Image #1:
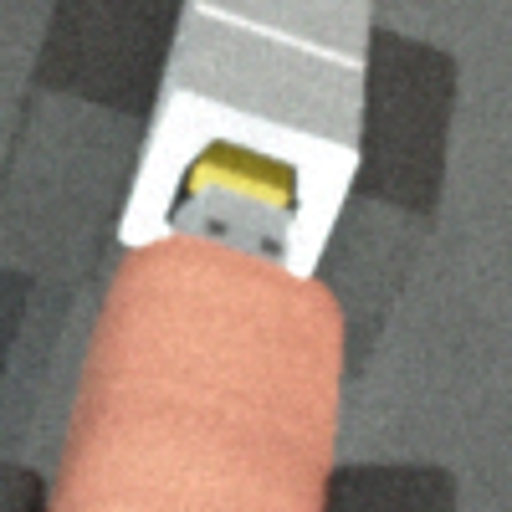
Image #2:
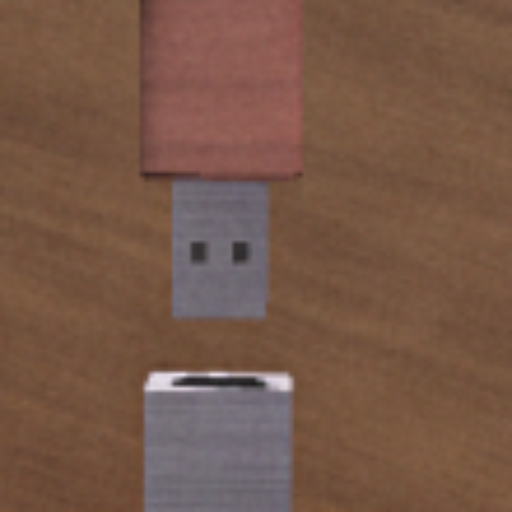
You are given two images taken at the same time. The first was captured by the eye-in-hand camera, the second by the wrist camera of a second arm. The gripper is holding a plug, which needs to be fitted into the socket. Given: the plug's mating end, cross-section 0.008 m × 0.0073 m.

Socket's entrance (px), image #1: [238, 197]
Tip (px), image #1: [231, 240]
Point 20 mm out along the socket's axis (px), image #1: [212, 355]
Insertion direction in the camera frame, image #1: [0.01, -0.56, 0.83]
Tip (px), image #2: [220, 315]
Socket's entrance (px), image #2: [219, 382]
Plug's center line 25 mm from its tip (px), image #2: [221, 28]
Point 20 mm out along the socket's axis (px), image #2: [220, 154]
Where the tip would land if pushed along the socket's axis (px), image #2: [219, 382]
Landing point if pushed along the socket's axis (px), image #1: [238, 197]
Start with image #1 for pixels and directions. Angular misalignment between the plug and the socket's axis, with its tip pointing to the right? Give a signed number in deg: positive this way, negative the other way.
0
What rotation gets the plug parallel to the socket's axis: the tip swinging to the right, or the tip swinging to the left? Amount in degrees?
0 degrees
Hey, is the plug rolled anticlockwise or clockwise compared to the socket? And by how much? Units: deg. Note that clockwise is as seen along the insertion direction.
0 degrees
